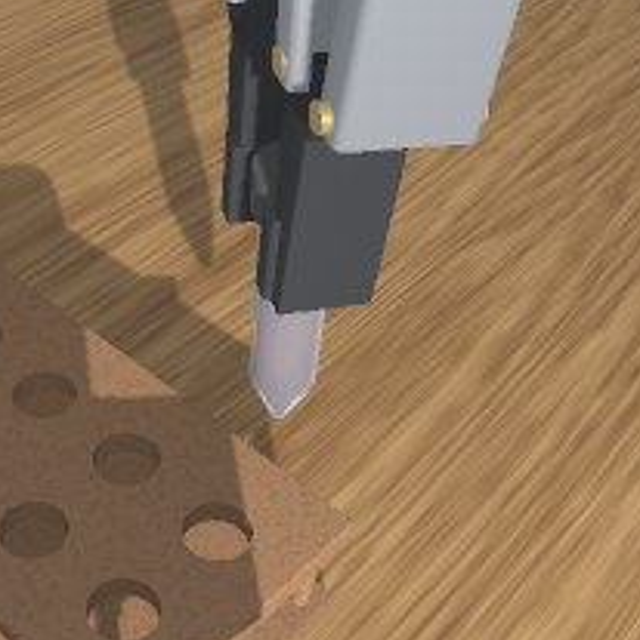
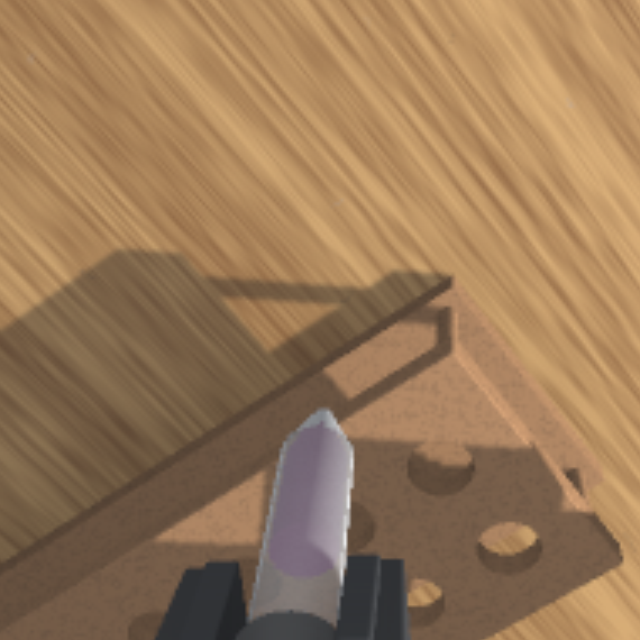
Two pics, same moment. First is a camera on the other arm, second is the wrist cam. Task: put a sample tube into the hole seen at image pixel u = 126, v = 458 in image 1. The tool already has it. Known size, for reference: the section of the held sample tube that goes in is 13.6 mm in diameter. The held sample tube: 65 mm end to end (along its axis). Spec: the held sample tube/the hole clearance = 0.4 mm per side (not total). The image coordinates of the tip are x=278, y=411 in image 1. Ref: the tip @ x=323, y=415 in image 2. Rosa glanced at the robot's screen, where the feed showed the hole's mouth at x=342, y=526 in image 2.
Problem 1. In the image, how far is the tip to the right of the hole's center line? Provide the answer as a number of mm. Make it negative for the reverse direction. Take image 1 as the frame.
+31.2

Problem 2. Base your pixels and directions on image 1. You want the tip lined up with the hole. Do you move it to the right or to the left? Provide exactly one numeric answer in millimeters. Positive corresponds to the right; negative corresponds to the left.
-31.2

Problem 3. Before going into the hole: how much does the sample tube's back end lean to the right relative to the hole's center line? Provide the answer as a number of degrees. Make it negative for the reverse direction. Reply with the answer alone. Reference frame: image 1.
-1.8

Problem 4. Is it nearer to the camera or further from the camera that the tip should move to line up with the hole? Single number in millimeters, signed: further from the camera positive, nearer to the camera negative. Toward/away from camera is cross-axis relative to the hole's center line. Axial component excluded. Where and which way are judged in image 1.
-10.4

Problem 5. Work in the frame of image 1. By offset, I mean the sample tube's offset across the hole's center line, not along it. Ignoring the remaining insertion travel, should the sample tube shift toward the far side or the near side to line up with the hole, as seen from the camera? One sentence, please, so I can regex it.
It should shift toward the near side.
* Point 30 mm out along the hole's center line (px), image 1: x=124, y=359
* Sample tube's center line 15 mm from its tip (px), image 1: x=283, y=365
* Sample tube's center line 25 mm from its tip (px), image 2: x=310, y=503
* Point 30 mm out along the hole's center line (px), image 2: x=325, y=636
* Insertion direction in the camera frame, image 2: [-0.02, -0.33, 0.94]
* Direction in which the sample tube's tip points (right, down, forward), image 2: [-0.06, -0.37, 0.93]
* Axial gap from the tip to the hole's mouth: 6.8 mm
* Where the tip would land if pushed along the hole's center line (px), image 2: x=327, y=396
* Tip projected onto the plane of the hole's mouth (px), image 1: x=274, y=432

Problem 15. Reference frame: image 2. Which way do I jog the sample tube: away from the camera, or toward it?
away
